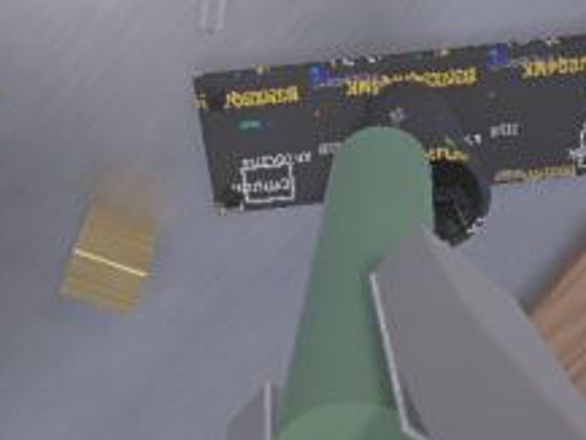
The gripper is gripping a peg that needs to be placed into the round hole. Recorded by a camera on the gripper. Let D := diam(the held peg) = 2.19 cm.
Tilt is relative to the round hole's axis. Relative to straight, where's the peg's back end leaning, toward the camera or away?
It's leaning toward the camera.

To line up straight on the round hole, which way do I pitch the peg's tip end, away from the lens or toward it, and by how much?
Toward the lens, 3°

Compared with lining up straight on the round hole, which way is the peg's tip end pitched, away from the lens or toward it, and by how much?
Away from the lens, 3°

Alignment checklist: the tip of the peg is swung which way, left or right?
right

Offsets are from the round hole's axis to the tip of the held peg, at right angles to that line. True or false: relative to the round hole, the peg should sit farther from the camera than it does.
True

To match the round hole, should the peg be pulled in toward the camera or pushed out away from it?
Pushed out

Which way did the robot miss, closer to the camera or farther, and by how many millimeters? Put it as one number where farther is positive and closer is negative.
-17.8 mm

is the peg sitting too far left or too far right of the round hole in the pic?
too far left

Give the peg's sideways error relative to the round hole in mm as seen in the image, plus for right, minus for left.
-9.9 mm
